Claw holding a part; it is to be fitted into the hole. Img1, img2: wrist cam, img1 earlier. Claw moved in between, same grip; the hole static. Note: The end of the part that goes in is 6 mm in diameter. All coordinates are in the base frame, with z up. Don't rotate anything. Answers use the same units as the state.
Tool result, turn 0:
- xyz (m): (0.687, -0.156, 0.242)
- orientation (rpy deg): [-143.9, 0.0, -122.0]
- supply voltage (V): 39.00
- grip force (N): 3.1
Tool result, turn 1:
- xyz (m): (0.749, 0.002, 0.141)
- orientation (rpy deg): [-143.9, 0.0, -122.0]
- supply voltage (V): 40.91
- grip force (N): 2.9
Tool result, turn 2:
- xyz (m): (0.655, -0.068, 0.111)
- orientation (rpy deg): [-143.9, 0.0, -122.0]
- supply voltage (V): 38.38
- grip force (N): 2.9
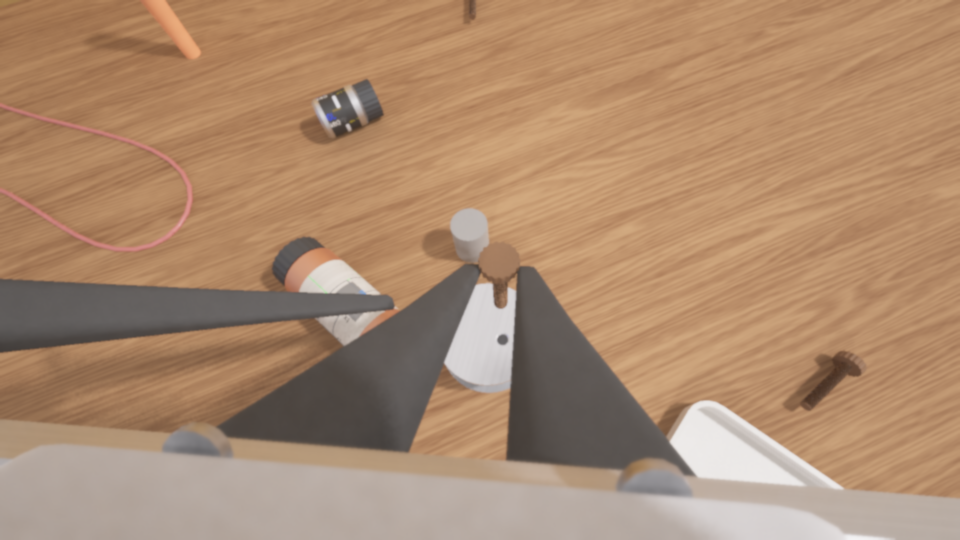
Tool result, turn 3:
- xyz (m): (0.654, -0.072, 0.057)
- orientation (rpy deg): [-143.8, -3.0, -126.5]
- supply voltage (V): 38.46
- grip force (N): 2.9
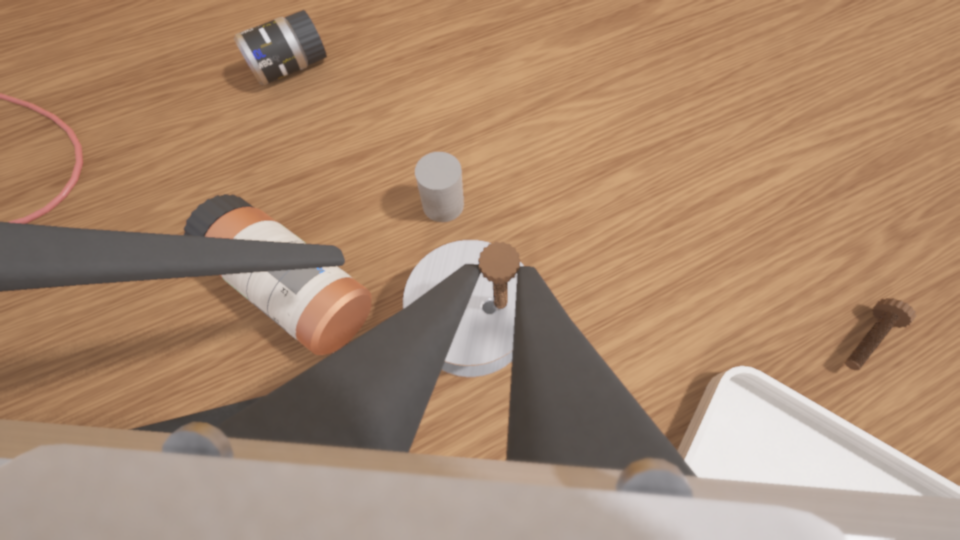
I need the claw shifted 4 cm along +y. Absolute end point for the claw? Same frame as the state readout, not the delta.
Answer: (0.654, -0.032, 0.057)

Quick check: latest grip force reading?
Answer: 2.9 N

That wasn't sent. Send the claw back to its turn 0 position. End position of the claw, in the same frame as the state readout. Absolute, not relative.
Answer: (0.687, -0.156, 0.242)
